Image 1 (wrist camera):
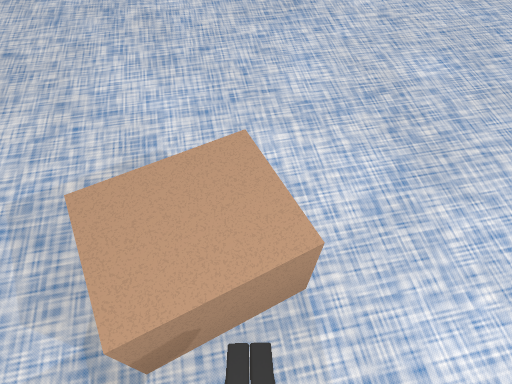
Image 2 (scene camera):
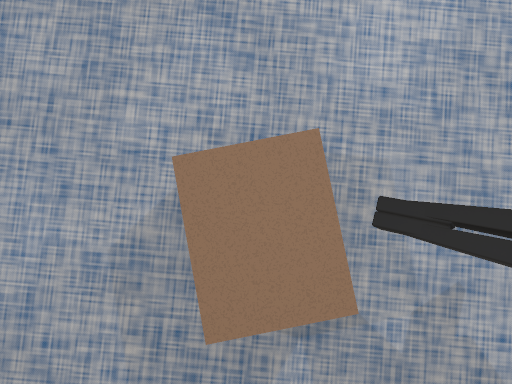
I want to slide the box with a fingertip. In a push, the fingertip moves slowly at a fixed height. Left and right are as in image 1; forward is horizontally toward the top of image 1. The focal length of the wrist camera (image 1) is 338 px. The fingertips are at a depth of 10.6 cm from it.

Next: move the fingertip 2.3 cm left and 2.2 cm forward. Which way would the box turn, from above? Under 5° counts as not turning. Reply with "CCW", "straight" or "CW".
CW
